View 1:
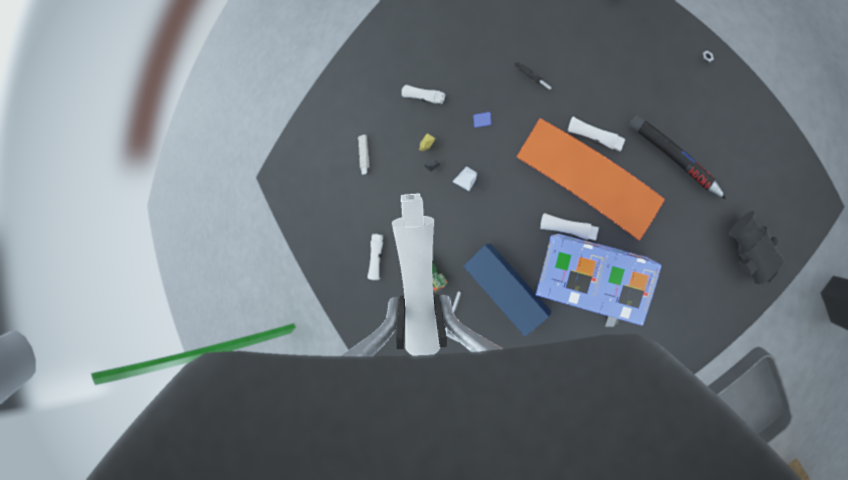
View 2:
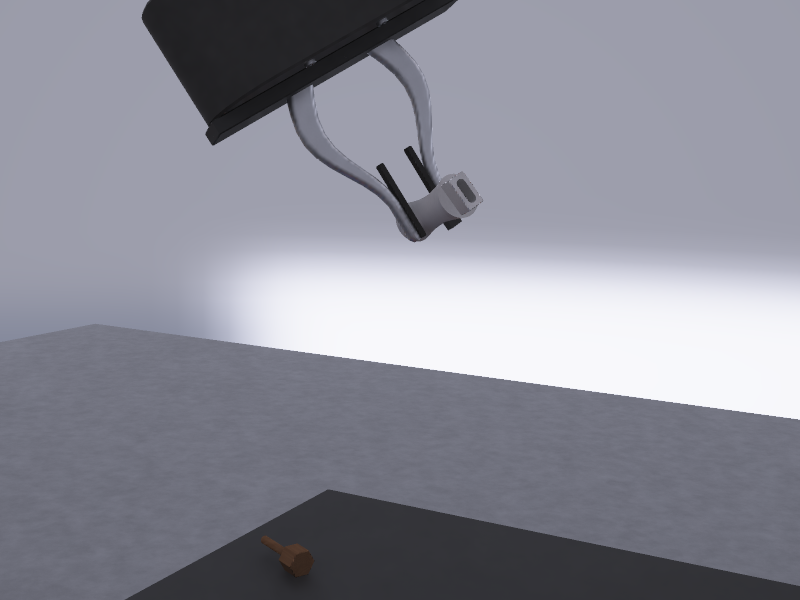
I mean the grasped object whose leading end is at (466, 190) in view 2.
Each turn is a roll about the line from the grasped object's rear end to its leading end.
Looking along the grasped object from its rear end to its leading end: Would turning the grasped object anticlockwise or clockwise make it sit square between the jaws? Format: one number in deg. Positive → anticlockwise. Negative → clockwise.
3.5
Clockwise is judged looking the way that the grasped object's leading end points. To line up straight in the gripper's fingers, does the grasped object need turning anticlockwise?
Yes
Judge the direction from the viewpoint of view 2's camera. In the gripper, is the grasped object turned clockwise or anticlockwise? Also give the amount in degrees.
3.5° anticlockwise
